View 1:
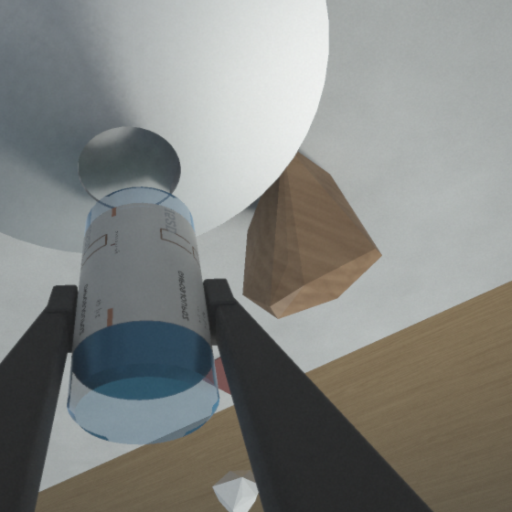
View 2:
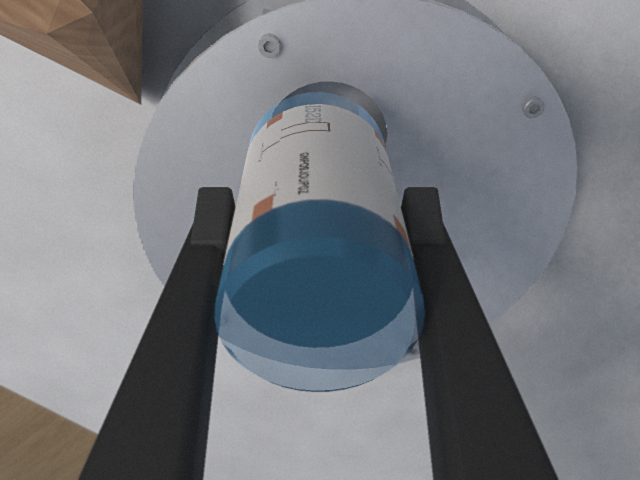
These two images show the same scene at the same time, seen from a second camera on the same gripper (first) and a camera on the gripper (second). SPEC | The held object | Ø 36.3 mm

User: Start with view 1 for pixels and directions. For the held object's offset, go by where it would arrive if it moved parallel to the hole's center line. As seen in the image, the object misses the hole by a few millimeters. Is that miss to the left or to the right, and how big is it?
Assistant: To the right, 4.0 mm

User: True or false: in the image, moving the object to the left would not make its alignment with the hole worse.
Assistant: True

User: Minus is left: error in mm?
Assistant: 4.0 mm

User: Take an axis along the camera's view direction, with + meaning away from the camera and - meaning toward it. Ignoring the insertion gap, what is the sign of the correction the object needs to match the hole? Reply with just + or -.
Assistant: -
